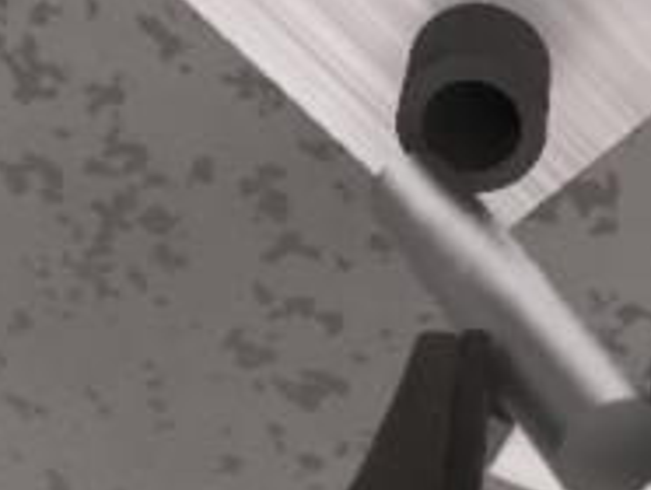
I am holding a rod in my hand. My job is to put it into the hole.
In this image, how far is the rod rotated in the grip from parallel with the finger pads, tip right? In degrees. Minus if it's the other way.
-23
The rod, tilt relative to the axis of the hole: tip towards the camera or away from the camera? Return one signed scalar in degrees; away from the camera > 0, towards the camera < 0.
9
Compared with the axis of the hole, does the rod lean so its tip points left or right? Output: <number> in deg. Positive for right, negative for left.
-21
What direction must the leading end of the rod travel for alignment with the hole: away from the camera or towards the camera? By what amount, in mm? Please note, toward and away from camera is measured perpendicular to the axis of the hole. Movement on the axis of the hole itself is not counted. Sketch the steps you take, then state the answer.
Tip at (415, 197), hole at (471, 126)
Gap along the axis ≈ 3.2 mm
Pushed straight in, it lands at (418, 182)
Its miss has a component of 64.7 px away from the camera
Scale that way ≈ 8.63 px/mm
Offset = 64.7 / 8.63 = 7.5 mm
Answer: towards, 7.5 mm
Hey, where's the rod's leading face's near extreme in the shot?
(420, 152)
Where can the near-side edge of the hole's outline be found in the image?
(479, 81)
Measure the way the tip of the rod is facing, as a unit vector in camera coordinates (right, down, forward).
[-0.40, -0.47, 0.78]
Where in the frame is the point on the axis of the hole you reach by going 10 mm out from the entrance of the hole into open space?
(464, 172)
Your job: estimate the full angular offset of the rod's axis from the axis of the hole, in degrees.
23°
